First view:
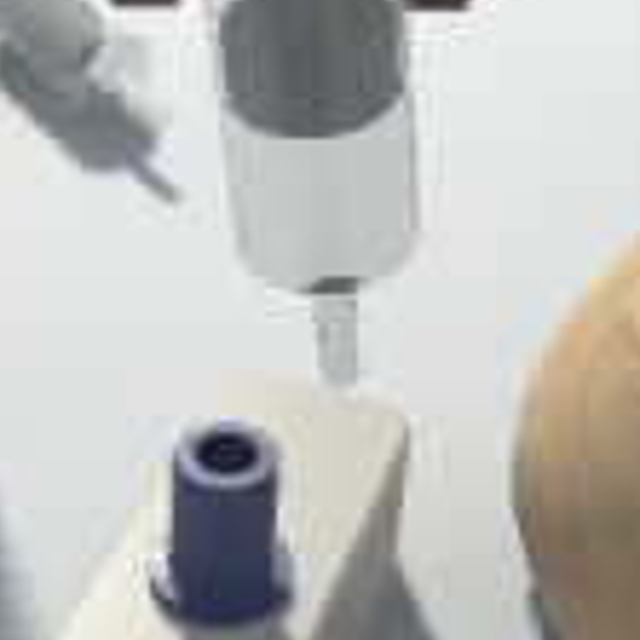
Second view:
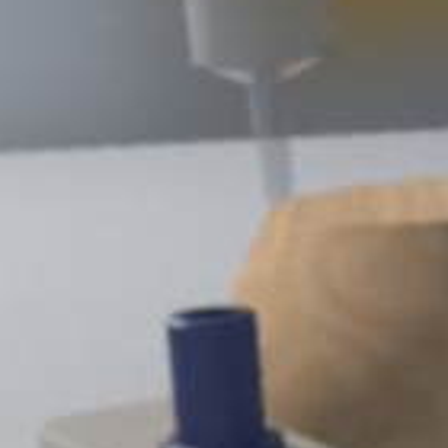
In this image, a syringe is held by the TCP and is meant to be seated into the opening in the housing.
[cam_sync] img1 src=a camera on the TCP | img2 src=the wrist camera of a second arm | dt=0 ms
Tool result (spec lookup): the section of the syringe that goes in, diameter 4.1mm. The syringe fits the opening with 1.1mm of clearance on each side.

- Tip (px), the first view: (341, 376)
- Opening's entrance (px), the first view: (226, 453)
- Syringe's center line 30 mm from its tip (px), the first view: (315, 97)
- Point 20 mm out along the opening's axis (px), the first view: (234, 277)
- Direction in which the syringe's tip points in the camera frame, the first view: [0.14, 0.83, 0.54]
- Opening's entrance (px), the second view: (210, 313)
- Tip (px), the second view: (279, 198)
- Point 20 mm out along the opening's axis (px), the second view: (195, 129)
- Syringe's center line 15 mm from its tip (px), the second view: (265, 64)
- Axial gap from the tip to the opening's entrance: 11 mm
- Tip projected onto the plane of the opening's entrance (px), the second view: (286, 298)
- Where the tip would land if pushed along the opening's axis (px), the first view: (332, 471)

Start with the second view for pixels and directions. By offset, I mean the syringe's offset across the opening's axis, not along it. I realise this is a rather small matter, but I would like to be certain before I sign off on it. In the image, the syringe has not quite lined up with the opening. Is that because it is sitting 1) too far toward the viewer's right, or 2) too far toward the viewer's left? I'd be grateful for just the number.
1

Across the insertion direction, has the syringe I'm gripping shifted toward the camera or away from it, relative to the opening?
It has shifted away from the camera.

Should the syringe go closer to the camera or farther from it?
Closer

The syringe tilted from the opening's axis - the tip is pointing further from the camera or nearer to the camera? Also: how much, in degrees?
Further, 10°

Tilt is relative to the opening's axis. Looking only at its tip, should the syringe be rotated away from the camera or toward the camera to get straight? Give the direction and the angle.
Toward the camera, 10°

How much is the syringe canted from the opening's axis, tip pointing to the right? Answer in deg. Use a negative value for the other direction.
2
